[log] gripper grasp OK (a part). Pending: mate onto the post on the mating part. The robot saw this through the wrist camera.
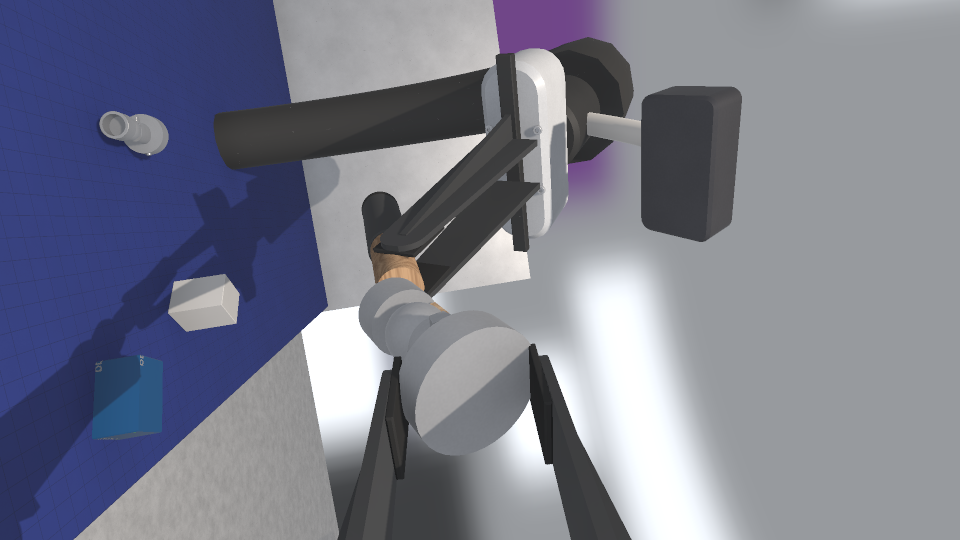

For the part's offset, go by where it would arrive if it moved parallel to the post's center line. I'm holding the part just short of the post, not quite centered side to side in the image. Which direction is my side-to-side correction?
Rightward.
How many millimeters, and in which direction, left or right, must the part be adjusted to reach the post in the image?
4.7 mm, right
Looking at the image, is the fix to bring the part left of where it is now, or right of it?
The fix is to bring it right.
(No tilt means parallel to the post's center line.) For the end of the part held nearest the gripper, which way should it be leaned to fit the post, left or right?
left
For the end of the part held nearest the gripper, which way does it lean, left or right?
right
